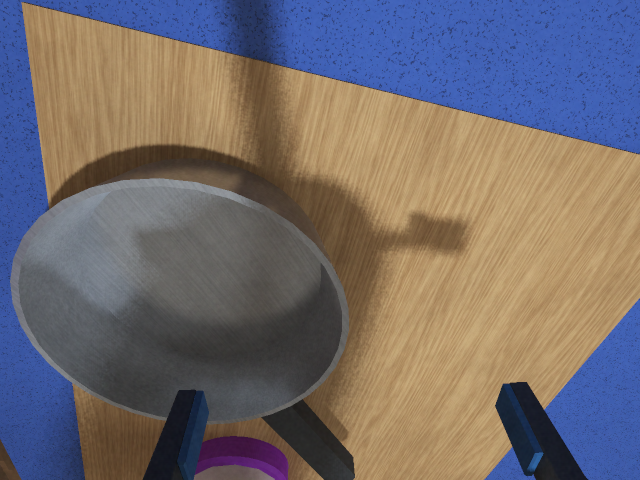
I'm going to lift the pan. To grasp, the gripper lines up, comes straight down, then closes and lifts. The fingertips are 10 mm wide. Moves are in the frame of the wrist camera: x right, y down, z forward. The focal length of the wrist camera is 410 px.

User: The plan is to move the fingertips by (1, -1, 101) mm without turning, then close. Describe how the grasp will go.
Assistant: It swings in the fingers, since they grip too far from its center of mass.

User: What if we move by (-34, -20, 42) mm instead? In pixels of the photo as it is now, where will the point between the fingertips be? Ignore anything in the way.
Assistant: (257, 305)

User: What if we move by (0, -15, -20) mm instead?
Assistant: (357, 366)

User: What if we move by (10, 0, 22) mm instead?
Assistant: (377, 372)

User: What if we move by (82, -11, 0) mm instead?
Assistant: (638, 358)

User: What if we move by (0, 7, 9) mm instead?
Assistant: (350, 408)

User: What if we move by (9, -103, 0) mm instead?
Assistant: (385, 38)

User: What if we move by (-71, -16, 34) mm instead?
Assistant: (152, 318)

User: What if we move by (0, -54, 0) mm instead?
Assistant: (353, 208)
